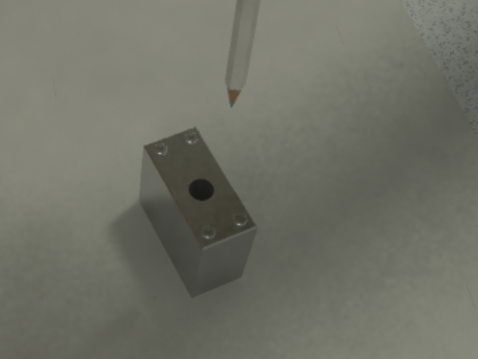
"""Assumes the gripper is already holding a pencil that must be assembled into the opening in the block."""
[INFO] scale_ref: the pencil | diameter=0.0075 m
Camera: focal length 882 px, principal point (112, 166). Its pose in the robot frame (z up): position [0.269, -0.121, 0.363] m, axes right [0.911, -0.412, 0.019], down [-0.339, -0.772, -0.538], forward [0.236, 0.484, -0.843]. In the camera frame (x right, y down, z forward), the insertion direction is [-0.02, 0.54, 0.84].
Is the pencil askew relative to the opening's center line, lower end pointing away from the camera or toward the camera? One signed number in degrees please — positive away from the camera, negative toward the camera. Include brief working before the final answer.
If it were straight, the pencil would be seen about 37° from end-on
It's seen about 41° from end-on
Its upper end leans 41 - 37 = 4° away from the camera, so its lower end points toward the camera
Answer: -4
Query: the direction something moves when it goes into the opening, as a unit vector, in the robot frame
[0.00, 0.00, -1.00]
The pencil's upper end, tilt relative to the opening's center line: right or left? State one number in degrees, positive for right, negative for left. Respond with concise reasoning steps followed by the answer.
Lower end at (231, 106)
30 mm back along its center line: (240, 49)
If it were straight, that would be at (243, 53)
The difference has a component of 3.3 px left
At about 2.98 px/mm, that's 3.3 / 2.98 = 1.1 mm
Its upper end leans asin(1.1 / 30) = 2° that way, so its lower end points right
Answer: -2
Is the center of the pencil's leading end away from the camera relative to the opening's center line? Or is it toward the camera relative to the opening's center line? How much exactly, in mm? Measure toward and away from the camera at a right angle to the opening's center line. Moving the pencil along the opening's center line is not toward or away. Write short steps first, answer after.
Lower end at (231, 106), opening at (201, 189)
Gap along the axis ≈ 55.4 mm
Pushed straight in, it lands at (213, 185)
Its miss has a component of 6.8 px away from the camera
Scale that way ≈ 2.03 px/mm
Offset = 6.8 / 2.03 = 3.3 mm
Answer: Away, 3.3 mm
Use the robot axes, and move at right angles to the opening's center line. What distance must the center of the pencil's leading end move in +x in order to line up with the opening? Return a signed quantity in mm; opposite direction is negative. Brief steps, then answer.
Move right ≈ -4.7 mm, along [0.79, -0.61, 0.00]
Move away from the camera ≈ -3.3 mm, along [0.61, 0.79, 0.00]
x: -4.7 × 0.79 + -3.3 × 0.61 = -5.7 mm
Answer: -5.7
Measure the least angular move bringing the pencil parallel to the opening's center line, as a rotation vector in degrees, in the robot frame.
[4, 0, 0]
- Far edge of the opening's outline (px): (203, 179)
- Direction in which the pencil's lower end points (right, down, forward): [0.00, 0.59, 0.81]
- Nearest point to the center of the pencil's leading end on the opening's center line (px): (217, 111)
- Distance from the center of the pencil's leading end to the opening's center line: 5.8 mm
